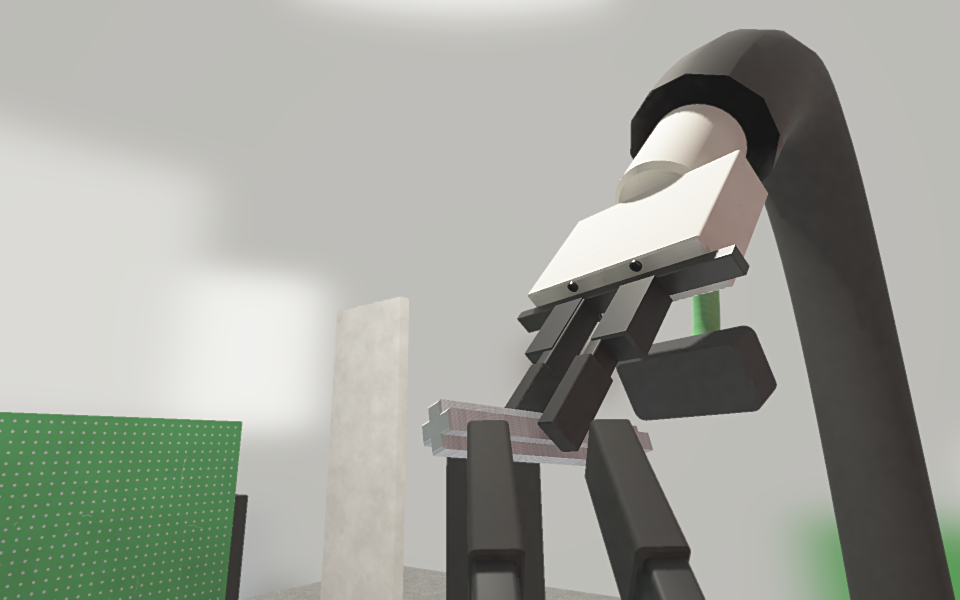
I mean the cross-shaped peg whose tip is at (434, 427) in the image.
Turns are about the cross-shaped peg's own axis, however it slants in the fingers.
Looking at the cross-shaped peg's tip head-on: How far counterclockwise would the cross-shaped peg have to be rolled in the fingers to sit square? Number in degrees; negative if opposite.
-17

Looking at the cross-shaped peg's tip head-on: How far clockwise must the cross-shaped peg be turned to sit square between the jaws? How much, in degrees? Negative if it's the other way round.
17
